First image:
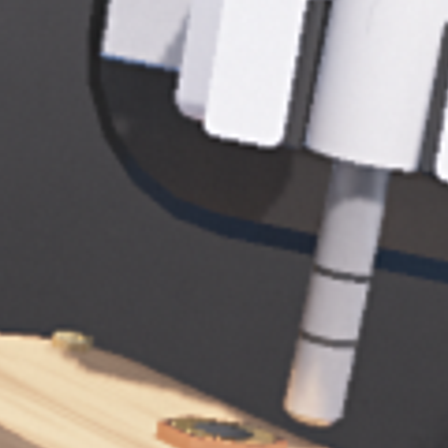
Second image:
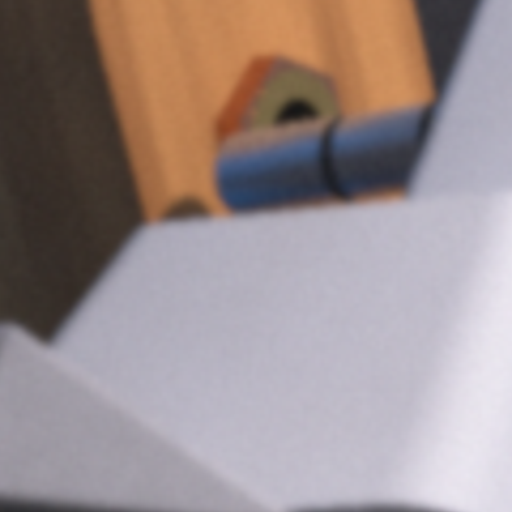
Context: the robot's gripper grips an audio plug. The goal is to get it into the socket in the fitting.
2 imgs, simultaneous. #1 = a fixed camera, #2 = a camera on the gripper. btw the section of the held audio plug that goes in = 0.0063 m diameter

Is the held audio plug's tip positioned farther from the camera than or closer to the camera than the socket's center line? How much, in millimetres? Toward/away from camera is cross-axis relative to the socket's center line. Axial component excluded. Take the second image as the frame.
Closer, 11 mm

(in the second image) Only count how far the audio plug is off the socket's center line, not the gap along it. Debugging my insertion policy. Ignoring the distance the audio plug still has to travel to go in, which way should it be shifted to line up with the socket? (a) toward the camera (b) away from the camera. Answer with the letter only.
b

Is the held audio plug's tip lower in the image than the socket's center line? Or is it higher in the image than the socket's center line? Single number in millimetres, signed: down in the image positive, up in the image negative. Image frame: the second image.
2

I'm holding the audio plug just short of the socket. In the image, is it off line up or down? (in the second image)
down

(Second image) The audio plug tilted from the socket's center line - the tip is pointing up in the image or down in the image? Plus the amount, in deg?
Down, 3.5 degrees

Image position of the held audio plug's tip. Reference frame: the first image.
(311, 419)

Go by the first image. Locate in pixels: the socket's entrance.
(223, 430)

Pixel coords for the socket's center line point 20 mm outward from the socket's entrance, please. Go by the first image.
(253, 250)

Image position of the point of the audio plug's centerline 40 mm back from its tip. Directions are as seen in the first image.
(383, 63)

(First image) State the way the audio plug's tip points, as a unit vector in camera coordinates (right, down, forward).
[-0.19, 0.94, 0.28]

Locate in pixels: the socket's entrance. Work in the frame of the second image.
(299, 141)

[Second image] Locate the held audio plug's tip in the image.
(233, 178)

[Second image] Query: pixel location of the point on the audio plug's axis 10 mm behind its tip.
(359, 157)

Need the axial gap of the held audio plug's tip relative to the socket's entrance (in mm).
2 mm

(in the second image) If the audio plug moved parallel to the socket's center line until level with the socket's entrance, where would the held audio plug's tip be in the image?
(209, 181)

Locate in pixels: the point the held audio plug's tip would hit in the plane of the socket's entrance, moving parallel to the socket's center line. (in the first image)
(308, 435)
